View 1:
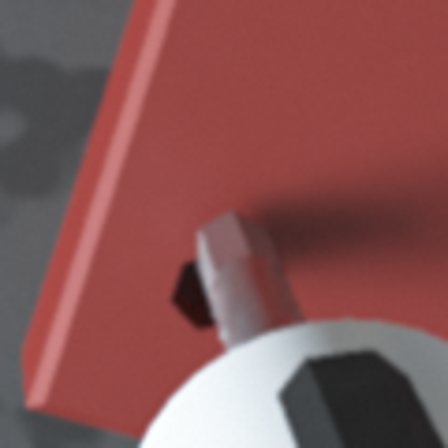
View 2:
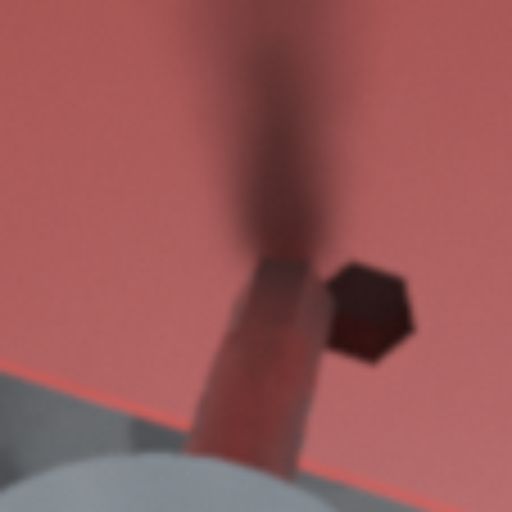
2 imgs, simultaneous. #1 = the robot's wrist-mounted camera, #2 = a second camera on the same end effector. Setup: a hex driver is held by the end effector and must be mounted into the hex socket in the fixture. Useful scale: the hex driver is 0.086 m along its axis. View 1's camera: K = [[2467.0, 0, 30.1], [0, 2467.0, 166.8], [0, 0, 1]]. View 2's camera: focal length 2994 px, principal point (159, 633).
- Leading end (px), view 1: (231, 244)
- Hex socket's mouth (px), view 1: (211, 292)
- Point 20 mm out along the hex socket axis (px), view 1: (248, 402)
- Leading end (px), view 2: (285, 299)
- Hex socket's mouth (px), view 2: (362, 313)
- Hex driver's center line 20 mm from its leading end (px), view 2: (241, 457)
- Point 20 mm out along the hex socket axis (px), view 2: (329, 472)
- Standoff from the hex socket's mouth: 1.4 mm
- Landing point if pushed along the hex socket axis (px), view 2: (287, 289)
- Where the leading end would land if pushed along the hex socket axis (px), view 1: (228, 238)

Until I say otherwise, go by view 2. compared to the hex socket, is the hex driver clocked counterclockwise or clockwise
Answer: counterclockwise

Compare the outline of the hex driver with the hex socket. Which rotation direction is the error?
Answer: Counterclockwise
